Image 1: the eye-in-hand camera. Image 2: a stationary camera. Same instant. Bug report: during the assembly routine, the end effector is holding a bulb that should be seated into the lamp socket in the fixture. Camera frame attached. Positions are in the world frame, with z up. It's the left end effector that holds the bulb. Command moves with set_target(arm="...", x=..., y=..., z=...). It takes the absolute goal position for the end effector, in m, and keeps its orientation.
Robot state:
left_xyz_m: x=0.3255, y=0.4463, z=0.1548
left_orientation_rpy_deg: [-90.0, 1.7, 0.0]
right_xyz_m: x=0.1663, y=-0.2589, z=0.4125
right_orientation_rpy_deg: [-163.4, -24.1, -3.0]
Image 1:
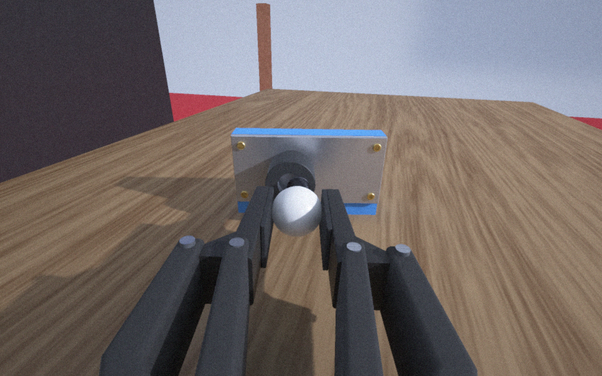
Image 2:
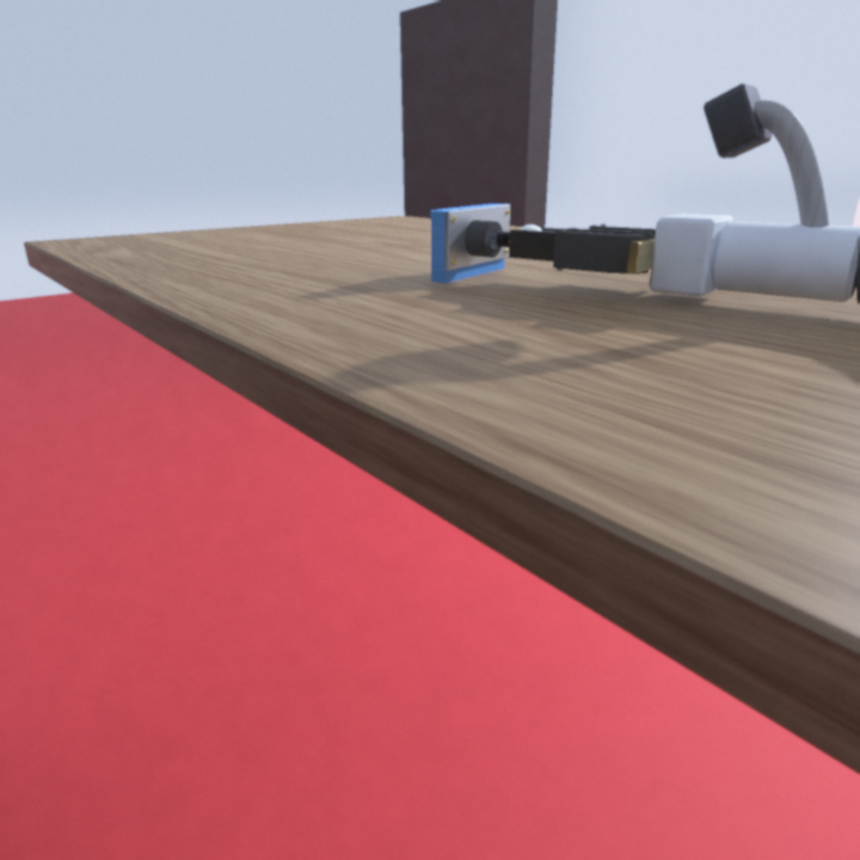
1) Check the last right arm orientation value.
[-163.4, -24.1, -3.0]
